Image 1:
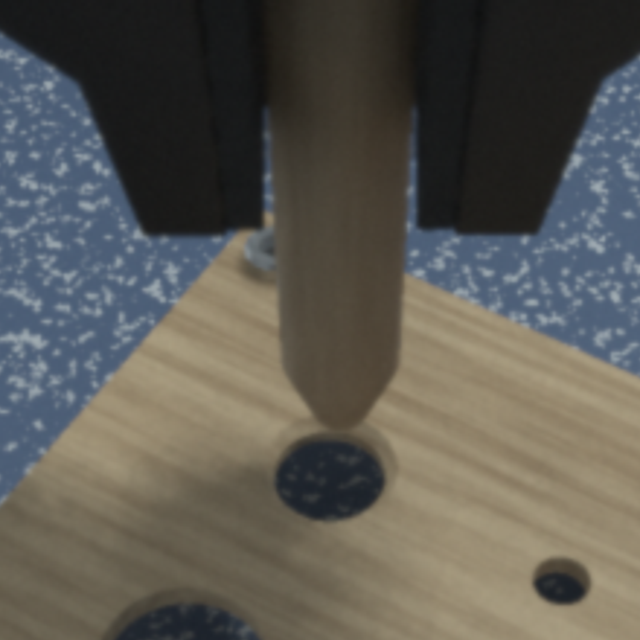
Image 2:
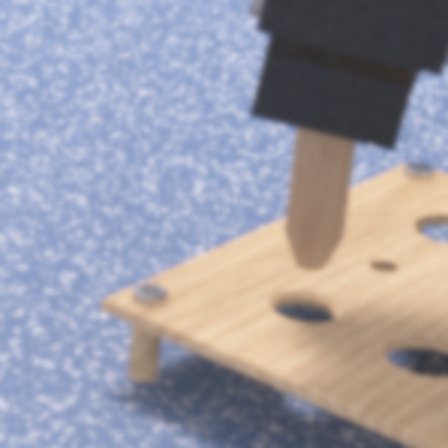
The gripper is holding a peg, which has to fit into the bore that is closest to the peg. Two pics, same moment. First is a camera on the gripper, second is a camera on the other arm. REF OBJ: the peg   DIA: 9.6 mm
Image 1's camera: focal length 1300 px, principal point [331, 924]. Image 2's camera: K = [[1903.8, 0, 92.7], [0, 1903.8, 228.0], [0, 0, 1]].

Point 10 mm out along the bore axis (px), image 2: [312, 250]
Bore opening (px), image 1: [329, 467]
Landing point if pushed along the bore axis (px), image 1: [340, 466]
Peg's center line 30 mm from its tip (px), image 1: [340, 58]
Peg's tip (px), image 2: [310, 264]
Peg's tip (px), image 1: [340, 409]
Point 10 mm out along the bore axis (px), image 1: [328, 383]
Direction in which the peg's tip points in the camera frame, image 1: [0.01, 0.37, 0.93]
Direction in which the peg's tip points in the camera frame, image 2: [-0.07, 0.91, 0.40]
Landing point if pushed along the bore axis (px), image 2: [305, 303]
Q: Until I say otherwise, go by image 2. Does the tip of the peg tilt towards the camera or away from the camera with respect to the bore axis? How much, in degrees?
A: 0°
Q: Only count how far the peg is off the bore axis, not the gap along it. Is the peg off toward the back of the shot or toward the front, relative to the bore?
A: Toward the back
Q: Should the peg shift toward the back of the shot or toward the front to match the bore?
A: Toward the front
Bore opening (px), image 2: [305, 306]
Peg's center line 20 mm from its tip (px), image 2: [324, 150]
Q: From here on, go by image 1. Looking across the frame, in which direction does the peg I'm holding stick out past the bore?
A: To the right.
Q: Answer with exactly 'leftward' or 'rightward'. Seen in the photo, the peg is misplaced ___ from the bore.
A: rightward
